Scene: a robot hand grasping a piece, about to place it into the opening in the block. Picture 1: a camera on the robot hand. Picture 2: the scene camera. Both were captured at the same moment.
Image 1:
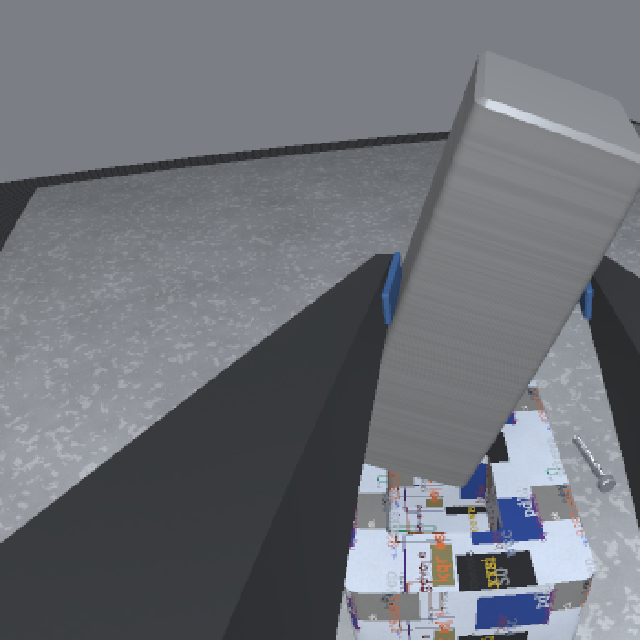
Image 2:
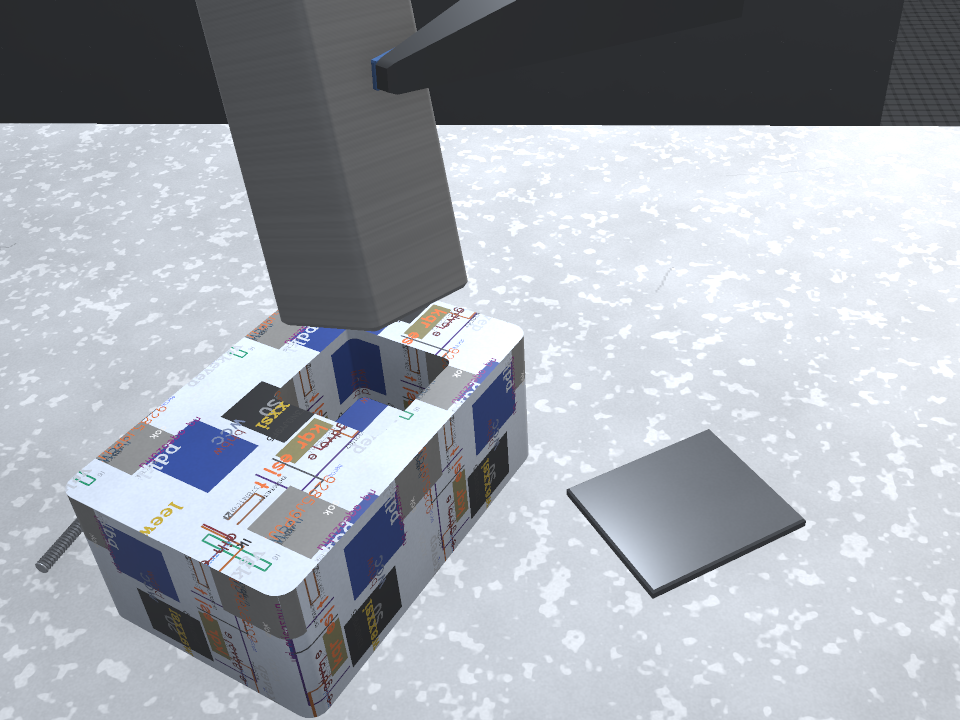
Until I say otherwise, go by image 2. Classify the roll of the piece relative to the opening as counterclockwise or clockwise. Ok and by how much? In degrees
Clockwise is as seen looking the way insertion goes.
6° clockwise

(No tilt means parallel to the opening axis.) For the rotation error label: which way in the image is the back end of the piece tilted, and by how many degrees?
Left, 4°

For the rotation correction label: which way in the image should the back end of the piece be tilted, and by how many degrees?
Right, 4°

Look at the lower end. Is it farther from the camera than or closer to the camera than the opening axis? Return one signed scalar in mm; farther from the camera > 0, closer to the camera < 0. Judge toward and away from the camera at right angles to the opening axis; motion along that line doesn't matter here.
-6.0

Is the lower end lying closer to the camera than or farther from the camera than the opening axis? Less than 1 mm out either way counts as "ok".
Closer

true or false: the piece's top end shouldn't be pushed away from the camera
true

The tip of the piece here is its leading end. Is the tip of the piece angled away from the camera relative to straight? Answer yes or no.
no

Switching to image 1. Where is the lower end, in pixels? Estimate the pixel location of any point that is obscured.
[411, 429]

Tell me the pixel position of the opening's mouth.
[441, 492]

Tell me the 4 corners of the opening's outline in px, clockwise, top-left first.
[386, 457], [489, 454], [503, 530], [385, 534]

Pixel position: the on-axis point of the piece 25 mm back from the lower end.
[437, 373]

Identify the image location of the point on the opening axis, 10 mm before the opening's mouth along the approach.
[441, 470]

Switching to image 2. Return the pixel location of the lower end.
[375, 305]

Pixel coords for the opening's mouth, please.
[362, 378]

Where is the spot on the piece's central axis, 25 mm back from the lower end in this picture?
[352, 204]

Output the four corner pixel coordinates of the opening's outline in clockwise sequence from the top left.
[270, 396], [349, 326], [452, 360], [377, 438]

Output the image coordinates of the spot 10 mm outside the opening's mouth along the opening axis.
[357, 348]

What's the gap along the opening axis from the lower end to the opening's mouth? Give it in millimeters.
26.4 mm

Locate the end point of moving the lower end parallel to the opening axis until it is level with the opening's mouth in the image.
[388, 389]

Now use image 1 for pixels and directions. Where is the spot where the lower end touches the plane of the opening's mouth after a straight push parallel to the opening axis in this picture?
[413, 492]

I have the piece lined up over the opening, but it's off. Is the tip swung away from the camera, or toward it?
Away from the camera.
